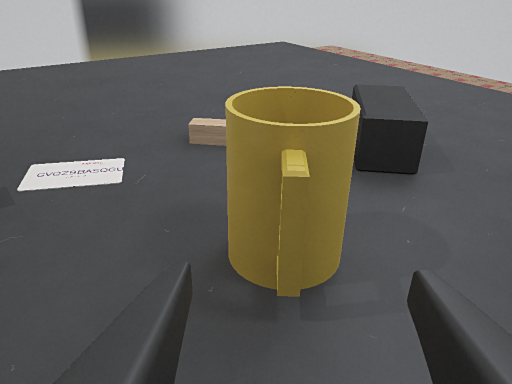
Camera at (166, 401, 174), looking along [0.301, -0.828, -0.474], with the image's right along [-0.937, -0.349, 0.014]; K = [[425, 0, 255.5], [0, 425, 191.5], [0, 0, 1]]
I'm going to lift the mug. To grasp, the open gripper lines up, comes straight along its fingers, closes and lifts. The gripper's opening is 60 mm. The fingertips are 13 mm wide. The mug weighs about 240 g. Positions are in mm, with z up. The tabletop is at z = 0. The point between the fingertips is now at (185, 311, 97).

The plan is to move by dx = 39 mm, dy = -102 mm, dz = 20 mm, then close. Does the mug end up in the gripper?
No

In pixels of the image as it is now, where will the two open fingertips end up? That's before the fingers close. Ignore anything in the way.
(218, 98) and (343, 101)
